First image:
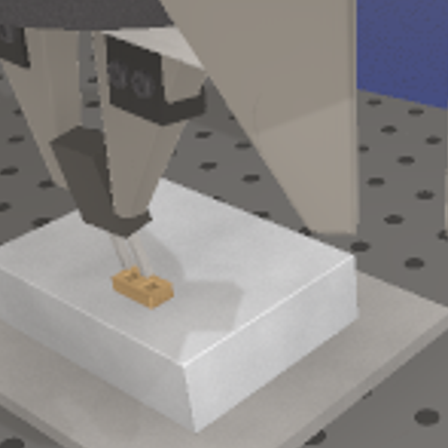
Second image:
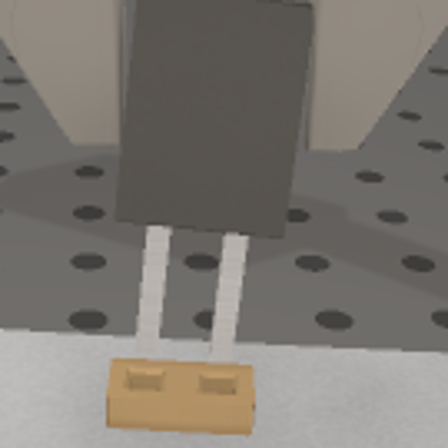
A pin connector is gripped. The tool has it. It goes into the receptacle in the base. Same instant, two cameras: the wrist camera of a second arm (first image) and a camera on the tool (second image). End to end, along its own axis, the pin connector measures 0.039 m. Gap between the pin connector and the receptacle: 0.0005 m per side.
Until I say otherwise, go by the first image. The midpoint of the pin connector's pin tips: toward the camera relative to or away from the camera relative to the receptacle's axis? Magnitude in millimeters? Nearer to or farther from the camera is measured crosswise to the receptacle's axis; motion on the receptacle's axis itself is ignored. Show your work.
The first image: tip at (137, 270), receptacle at (141, 280)
The second image: tip at (183, 353), receptacle at (181, 380)
Let g be the gap along the axis, d the offset away from the first image's camera, and s the offset to the right in the first image
s ≈ -0.3 mm
In the first image it looks 2.7 mm out along the axis: 0.86 g + 0.51 d = 2.7
In the second image it looks 0.0 mm across the axis (right is positive): 0.83 d - 0.56 s = 0.0
Solving: g = 3.3 mm, d = -0.2 mm
=> toward, 0.2 mm

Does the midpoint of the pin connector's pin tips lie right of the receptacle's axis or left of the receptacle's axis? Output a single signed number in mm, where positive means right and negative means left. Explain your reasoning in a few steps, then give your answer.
Tip at (137, 270), receptacle at (141, 280)
Gap along the axis ≈ 3.3 mm
Pushed straight in, it lands at (140, 281)
Its miss has a component of 1.3 px left
Scale that way ≈ 3.86 px/mm
Offset = 1.3 / 3.86 = 0.3 mm
=> -0.3

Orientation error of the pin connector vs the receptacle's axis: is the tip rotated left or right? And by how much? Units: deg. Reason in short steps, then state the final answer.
Tip at (137, 270)
30 mm back along its center line: (97, 172)
If it were straight, that would be at (116, 166)
The difference has a component of 19.5 px left
At about 4.2 px/mm, that's 19.5 / 4.2 = 4.6 mm
Its rear end leans asin(4.6 / 30) = 9° that way, so its tip points right
=> right, 9 degrees

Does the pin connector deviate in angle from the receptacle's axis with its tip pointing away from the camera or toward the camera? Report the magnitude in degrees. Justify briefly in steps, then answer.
If it were straight, the pin connector would be seen about 60° from end-on
It's seen about 58° from end-on
Its rear end leans 60 - 58 = 2° toward the camera, so its tip points away from the camera
=> away, 2 degrees
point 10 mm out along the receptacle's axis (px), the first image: (134, 247)
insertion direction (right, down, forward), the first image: [0.01, 0.81, 0.59]
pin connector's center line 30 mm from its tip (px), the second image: (215, 79)
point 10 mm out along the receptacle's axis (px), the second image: (185, 301)
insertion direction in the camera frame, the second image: [-0.07, 0.88, 0.46]
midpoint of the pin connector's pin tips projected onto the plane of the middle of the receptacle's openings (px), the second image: (181, 379)
